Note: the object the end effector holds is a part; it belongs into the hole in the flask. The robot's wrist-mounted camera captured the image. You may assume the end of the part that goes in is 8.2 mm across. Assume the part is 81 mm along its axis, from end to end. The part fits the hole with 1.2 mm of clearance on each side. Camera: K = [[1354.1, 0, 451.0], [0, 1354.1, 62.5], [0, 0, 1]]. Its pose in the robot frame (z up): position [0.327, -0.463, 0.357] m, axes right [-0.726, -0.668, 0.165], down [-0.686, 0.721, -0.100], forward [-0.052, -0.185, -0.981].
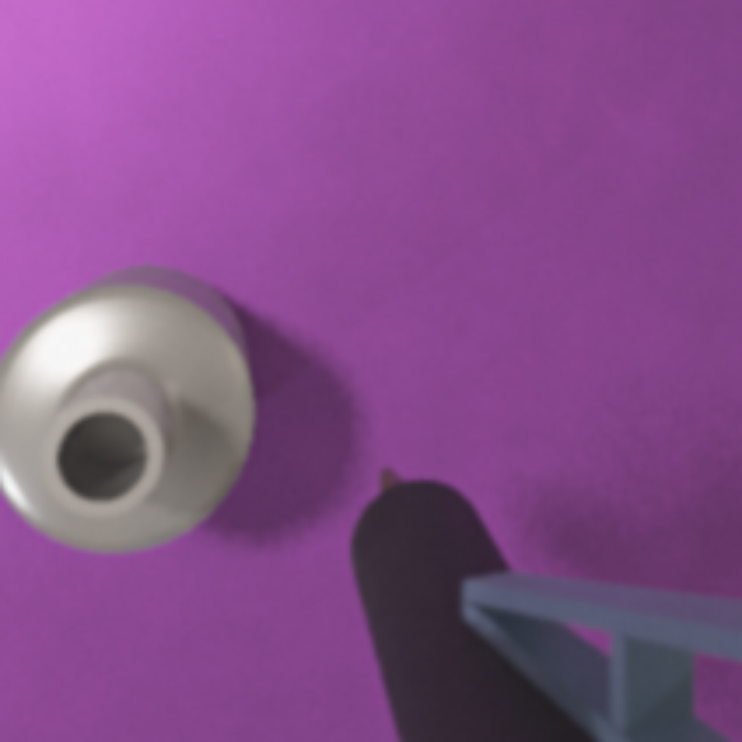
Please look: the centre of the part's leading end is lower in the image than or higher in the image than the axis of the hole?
lower
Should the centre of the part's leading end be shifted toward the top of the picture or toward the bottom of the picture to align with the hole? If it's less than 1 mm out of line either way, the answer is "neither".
up
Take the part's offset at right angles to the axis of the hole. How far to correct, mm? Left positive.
33.5 mm
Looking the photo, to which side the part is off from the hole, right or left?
Right
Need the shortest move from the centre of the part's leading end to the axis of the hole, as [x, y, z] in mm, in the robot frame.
[26.5, 20.6, 0.0]
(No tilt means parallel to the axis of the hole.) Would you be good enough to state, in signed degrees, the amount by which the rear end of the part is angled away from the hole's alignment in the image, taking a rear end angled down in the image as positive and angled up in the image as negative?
+6°
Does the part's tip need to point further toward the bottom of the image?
Yes
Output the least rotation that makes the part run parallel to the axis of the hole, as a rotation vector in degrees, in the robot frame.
[4, 4, 0]
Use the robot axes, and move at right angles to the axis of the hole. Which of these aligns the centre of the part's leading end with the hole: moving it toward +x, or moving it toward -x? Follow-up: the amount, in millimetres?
+x, 26.5 mm
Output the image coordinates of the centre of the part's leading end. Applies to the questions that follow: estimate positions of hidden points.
(387, 473)
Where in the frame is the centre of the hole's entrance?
(102, 456)
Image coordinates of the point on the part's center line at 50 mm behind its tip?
(462, 651)
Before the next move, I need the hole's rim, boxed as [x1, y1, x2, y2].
[56, 410, 148, 502]
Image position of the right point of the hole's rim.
(148, 455)
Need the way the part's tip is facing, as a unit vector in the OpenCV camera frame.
[-0.17, 0.00, 0.99]
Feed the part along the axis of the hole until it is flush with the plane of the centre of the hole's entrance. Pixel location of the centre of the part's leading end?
(385, 471)
